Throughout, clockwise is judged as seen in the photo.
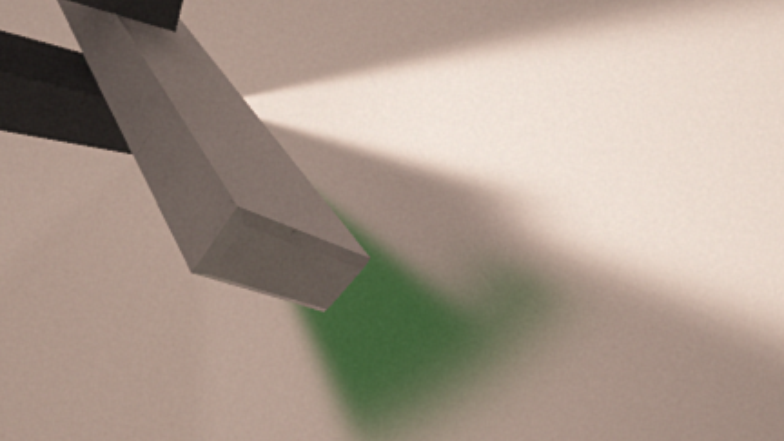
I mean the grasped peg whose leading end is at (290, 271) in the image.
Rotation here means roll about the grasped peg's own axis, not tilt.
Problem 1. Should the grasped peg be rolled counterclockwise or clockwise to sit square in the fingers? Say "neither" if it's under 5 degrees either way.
counterclockwise
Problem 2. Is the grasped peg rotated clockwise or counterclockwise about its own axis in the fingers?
clockwise
